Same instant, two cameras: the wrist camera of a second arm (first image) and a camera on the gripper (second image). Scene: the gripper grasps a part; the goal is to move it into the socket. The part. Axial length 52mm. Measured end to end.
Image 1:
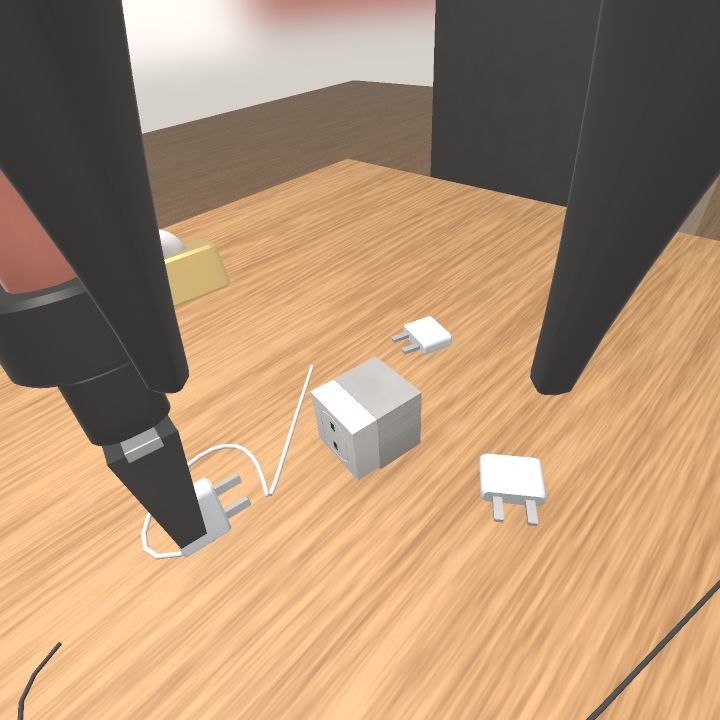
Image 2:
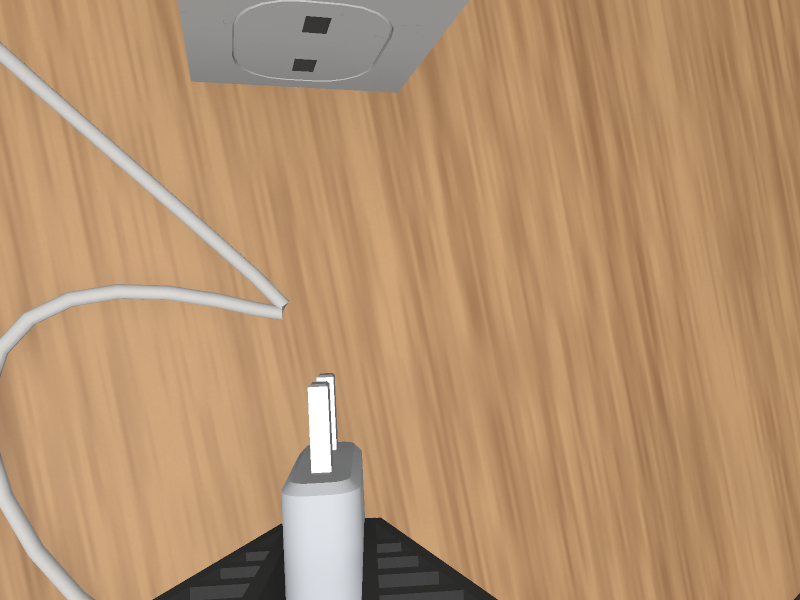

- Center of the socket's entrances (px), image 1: (334, 436)
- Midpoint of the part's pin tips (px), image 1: (244, 489)
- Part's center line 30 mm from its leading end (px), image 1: (203, 513)
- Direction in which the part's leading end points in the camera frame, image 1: [0.80, -0.41, 0.44]
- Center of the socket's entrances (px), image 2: (309, 46)
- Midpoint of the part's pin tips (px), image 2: (322, 378)
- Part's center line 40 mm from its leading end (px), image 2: (330, 560)
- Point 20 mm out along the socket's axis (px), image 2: (312, 134)
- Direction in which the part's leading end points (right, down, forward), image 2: [-0.05, -1.00, 0.04]
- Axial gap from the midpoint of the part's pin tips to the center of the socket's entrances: 74.7 mm
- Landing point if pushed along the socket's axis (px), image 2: (311, 44)
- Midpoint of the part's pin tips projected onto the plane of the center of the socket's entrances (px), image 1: (334, 435)
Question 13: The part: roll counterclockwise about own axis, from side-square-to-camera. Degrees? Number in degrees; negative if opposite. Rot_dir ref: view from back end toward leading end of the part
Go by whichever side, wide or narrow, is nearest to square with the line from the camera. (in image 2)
4.2
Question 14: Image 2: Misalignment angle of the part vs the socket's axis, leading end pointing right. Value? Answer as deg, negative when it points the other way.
-0.7
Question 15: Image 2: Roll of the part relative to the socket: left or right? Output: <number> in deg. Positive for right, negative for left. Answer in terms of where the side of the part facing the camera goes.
-12.2
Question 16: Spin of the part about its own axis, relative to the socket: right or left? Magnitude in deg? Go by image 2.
Left, 12.2°
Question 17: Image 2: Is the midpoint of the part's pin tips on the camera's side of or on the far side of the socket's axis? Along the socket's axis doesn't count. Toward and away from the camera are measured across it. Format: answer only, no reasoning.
Camera's side
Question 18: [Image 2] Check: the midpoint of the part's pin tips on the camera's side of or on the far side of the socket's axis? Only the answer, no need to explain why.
Camera's side
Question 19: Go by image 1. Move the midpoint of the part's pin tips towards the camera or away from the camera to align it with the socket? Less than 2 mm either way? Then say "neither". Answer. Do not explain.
neither
